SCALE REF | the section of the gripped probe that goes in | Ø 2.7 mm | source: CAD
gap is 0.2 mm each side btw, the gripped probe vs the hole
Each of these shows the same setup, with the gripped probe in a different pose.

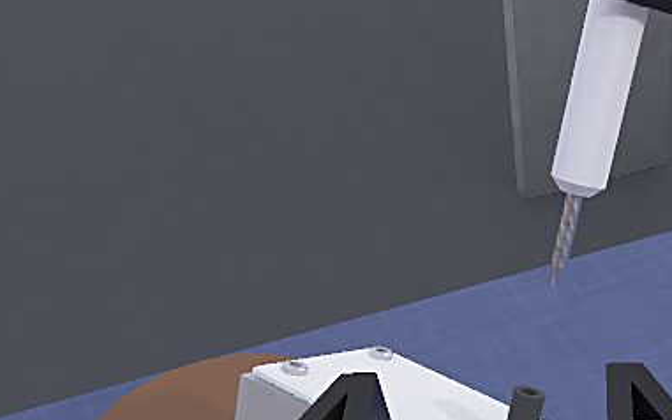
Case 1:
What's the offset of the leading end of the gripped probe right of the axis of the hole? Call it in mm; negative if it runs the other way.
0.0

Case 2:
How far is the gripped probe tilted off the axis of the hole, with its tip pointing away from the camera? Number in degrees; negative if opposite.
0.0

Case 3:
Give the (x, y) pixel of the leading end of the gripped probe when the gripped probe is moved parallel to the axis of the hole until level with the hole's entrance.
(529, 392)

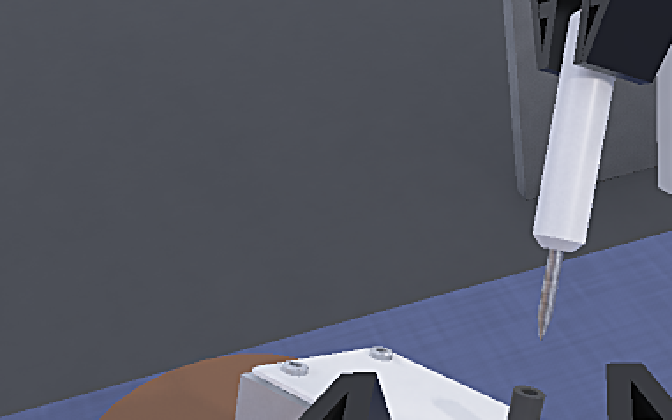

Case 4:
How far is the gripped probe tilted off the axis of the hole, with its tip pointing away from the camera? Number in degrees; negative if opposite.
-11.0

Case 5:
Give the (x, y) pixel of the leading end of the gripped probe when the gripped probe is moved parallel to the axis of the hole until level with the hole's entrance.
(530, 386)

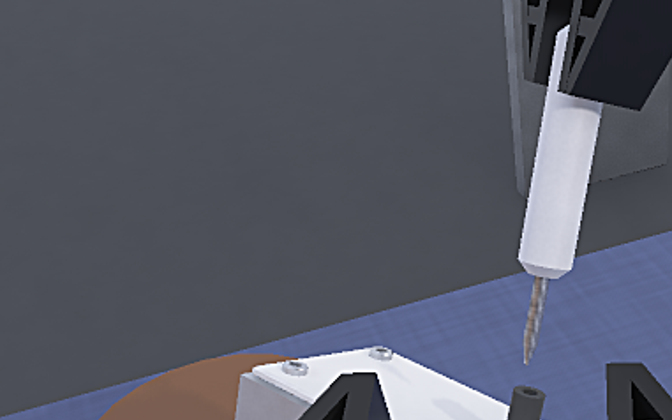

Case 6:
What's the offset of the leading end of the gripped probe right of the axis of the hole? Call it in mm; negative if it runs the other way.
-1.6

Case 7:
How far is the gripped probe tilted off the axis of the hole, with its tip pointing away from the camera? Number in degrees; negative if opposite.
-4.7

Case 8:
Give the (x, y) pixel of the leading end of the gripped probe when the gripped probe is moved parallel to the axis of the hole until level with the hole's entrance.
(520, 391)

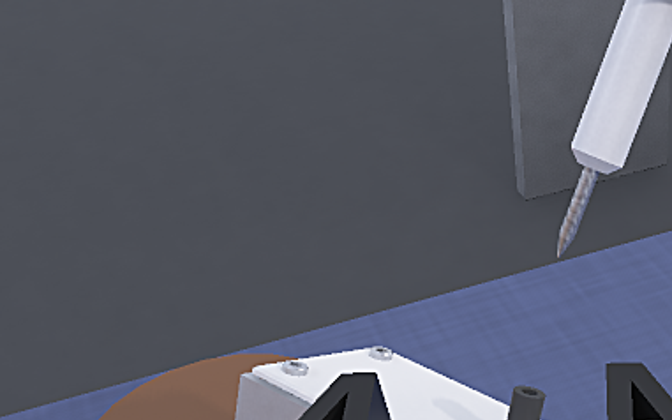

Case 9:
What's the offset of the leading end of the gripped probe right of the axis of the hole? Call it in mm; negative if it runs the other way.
-0.4

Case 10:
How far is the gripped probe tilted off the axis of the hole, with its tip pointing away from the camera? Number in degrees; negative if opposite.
-3.8

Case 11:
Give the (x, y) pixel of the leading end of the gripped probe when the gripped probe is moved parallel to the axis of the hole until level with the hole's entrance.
(528, 386)

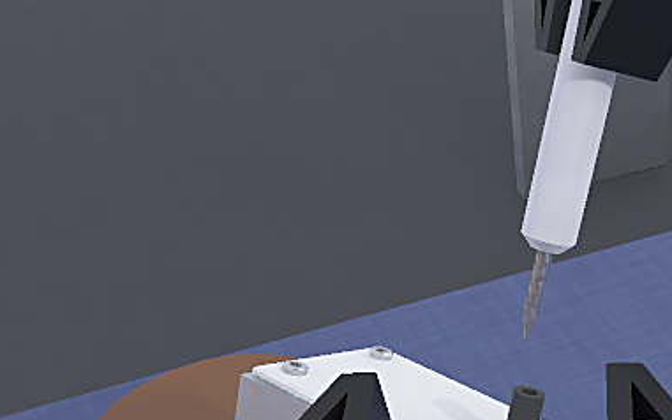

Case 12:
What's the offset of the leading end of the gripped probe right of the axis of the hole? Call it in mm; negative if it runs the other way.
-2.9

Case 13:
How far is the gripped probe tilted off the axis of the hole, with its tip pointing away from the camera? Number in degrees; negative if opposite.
0.6

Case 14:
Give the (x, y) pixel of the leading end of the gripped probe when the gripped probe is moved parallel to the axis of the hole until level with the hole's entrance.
(513, 391)

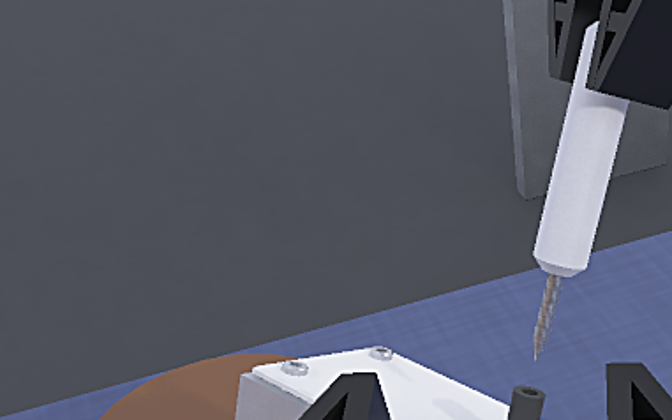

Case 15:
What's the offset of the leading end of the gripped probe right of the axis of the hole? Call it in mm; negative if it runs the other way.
-0.3

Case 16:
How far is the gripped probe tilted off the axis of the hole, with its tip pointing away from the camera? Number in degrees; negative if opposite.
-0.8

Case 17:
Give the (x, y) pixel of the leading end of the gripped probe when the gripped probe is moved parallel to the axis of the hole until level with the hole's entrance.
(527, 393)

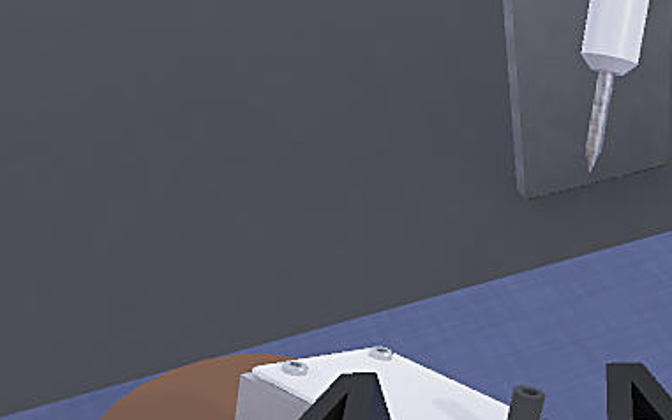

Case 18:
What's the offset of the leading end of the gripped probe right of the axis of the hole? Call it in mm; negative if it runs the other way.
1.5

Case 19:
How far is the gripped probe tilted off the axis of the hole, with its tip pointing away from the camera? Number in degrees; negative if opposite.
-7.0

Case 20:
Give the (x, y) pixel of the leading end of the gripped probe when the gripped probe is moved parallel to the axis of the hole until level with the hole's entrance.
(538, 392)

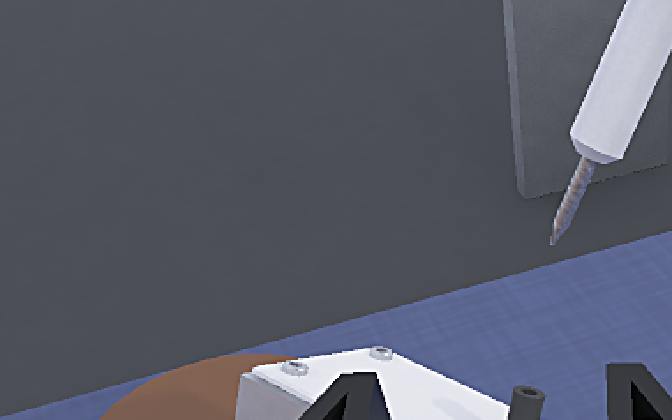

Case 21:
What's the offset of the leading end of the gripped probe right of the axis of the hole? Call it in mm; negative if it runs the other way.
-2.0

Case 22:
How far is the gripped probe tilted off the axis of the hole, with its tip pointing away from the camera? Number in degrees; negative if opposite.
4.0

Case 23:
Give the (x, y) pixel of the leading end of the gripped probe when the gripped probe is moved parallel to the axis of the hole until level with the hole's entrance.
(518, 391)
